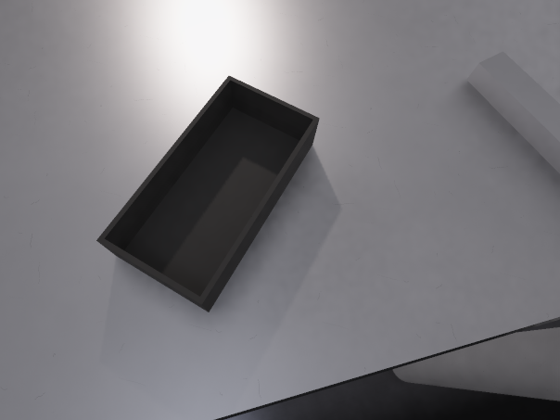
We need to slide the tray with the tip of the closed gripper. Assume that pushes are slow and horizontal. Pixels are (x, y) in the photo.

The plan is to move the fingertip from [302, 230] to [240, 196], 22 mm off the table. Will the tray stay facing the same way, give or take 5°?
Yes.
